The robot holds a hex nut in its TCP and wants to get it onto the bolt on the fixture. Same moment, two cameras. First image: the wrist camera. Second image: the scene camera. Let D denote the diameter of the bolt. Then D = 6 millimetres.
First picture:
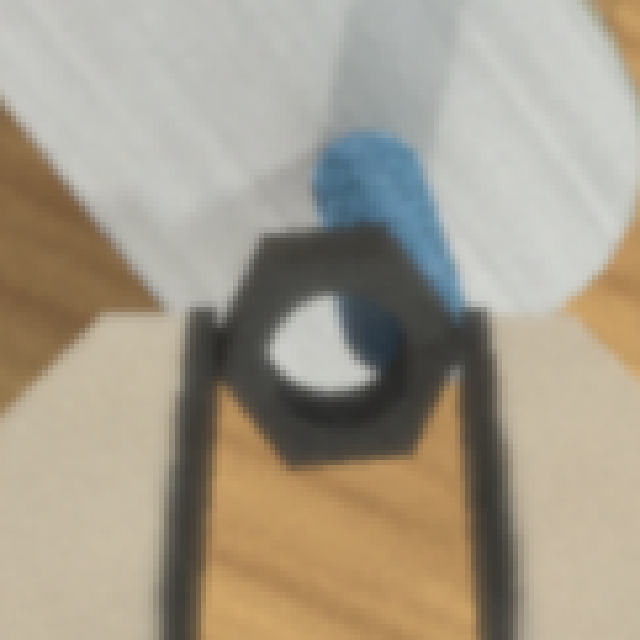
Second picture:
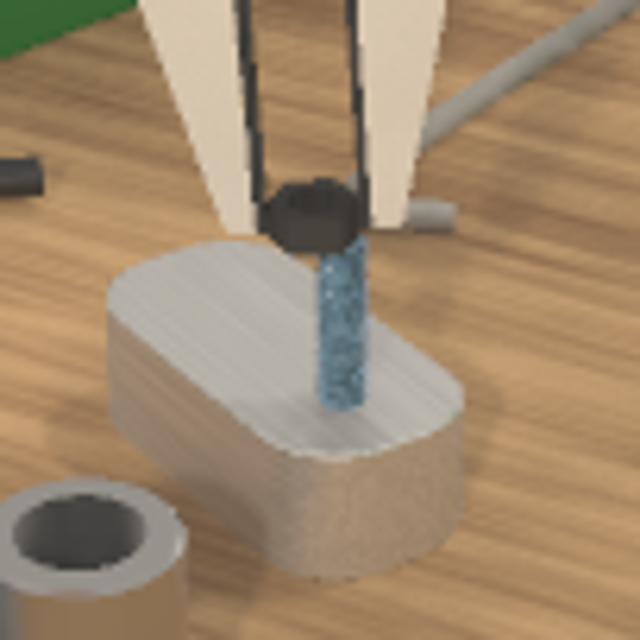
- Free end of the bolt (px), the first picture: (405, 322)
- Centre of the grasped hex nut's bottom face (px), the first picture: (333, 324)
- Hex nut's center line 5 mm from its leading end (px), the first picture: (340, 362)
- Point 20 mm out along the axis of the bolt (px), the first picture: (449, 489)
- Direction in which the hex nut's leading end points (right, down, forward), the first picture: [-0.07, -0.35, 0.93]
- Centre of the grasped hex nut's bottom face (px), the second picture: (314, 238)
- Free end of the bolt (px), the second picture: (342, 239)
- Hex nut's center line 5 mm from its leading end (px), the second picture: (314, 199)
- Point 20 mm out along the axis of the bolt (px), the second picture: (343, 81)
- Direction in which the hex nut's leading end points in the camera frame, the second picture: [0.02, 0.82, 0.57]
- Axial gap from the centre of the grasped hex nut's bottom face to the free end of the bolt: 0.2 mm
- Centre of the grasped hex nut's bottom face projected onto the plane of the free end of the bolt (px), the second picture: (314, 239)
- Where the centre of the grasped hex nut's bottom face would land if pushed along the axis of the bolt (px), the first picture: (332, 323)
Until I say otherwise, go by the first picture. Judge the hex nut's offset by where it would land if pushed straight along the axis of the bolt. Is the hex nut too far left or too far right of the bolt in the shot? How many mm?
Left, 3.2 mm
